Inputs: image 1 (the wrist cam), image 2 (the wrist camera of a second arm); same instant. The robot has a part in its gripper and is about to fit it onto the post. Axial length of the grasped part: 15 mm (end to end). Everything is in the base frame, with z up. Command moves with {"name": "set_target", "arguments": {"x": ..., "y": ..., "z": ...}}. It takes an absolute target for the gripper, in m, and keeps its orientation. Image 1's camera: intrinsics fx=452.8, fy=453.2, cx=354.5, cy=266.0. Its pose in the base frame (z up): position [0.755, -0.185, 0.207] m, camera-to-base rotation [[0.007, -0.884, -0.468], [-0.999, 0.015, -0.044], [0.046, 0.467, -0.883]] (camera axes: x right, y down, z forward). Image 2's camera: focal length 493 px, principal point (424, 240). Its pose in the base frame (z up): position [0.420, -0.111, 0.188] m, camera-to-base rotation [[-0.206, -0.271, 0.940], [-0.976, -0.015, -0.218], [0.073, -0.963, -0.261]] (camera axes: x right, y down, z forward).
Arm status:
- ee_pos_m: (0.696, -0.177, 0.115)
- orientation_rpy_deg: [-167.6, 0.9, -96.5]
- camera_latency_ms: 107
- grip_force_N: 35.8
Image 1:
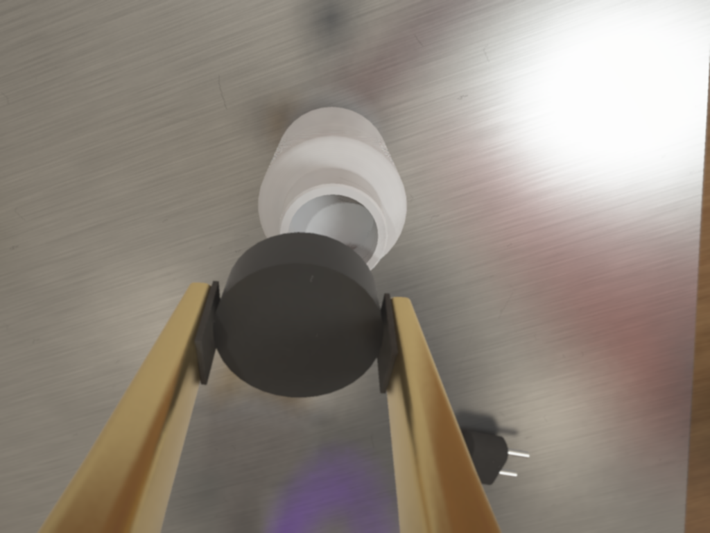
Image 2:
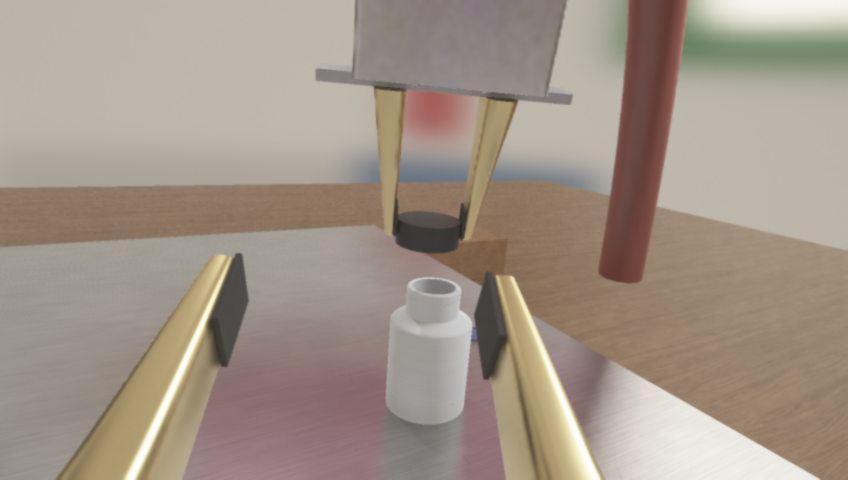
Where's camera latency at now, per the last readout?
107 ms

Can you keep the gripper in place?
{"name": "set_target", "arguments": {"x": 0.696, "y": -0.177, "z": 0.115}}
